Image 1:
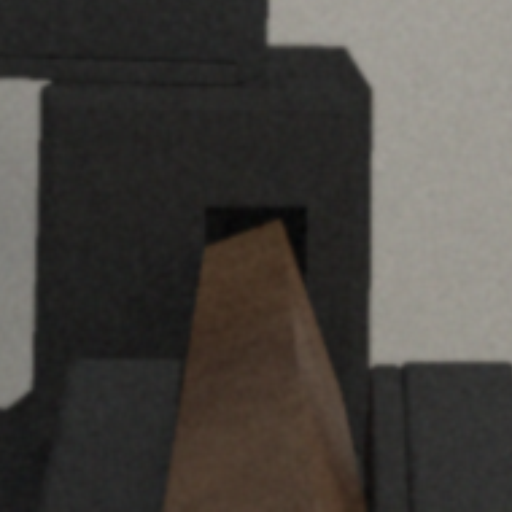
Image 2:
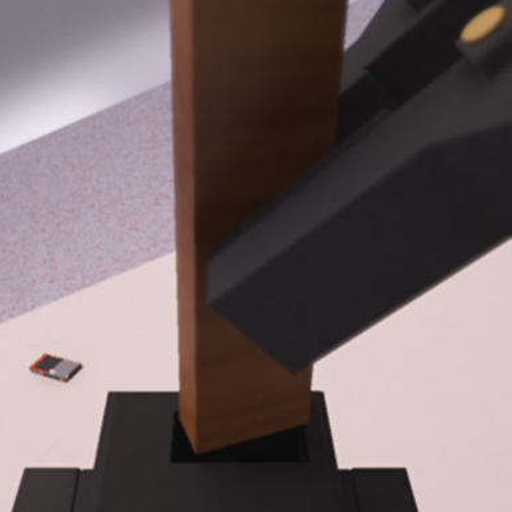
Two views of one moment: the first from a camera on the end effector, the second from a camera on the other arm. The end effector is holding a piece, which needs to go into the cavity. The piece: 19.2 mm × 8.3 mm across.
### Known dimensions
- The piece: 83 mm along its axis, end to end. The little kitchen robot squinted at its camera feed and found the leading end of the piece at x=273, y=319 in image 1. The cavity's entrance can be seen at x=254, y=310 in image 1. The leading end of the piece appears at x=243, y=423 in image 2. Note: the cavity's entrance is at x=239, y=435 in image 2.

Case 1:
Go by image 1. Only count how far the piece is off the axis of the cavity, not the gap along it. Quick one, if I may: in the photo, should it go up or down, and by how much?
Up, 1 mm

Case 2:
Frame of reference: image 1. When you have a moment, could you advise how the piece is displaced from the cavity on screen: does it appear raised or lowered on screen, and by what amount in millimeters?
Lowered, 1 mm

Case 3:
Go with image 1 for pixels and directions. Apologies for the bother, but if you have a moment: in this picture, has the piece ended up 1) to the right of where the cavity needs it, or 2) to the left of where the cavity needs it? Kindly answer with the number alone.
1

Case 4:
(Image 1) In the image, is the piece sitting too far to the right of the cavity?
Yes

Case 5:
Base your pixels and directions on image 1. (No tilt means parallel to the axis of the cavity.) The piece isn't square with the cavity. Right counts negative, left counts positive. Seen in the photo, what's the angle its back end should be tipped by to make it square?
2.0°

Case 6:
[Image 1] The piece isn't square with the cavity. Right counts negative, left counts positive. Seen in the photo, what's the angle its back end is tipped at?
-2.0°

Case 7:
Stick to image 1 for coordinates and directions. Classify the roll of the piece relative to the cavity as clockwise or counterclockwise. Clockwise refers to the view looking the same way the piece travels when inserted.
Counterclockwise

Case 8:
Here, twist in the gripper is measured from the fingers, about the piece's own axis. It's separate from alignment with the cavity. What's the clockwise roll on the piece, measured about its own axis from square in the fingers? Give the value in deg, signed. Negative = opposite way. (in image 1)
-20.3
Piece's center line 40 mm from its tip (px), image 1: x=282, y=453
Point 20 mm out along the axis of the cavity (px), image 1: x=247, y=364
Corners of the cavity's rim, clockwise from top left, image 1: x=205, y=205, x=307, y=206, x=304, y=416, x=201, y=416
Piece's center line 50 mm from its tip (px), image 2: x=253, y=135
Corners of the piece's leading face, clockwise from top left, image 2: x=185, y=423, x=283, y=397, x=301, y=424, x=199, y=453
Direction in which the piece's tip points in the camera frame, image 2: [-0.02, 0.88, 0.48]
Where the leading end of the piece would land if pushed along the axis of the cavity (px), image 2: x=243, y=426
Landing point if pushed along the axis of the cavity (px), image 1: x=273, y=318
